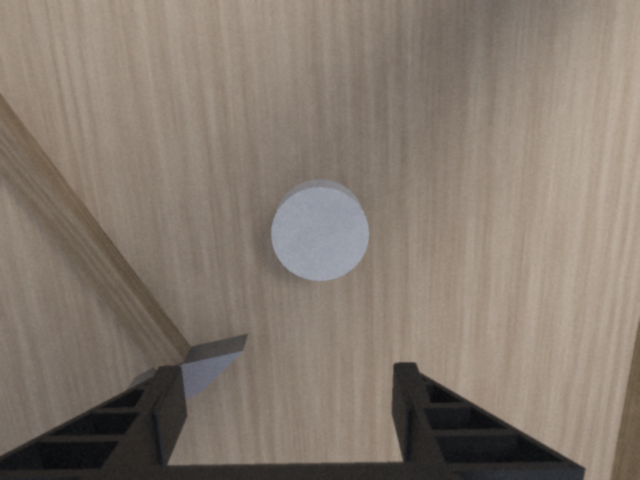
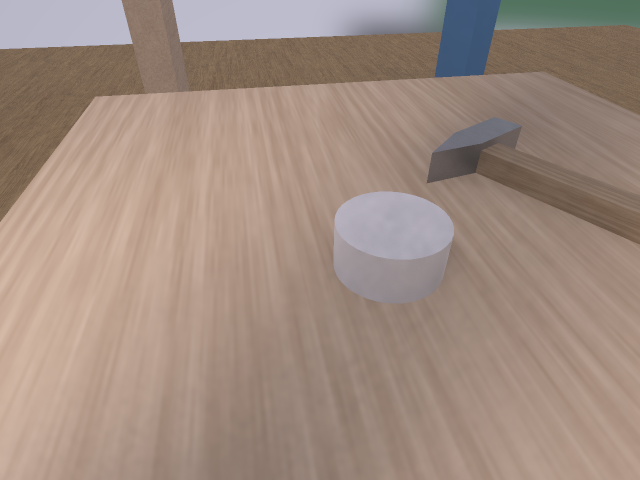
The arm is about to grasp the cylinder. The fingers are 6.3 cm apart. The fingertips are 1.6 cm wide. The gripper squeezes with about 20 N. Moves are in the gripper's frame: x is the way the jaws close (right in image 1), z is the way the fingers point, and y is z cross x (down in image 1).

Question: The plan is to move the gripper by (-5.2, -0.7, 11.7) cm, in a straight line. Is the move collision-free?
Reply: Yes

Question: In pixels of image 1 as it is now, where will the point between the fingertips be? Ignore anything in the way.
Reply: (206, 249)

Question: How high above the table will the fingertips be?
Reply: 3.9 cm

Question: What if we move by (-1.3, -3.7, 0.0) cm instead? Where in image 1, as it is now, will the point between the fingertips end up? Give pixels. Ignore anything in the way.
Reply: (236, 278)

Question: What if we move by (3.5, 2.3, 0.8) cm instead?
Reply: (397, 432)

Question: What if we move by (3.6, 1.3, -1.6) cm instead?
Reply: (416, 462)

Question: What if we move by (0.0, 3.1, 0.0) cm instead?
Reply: (291, 472)

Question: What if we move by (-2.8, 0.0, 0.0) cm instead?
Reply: (196, 391)

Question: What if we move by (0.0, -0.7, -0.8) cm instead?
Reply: (286, 385)
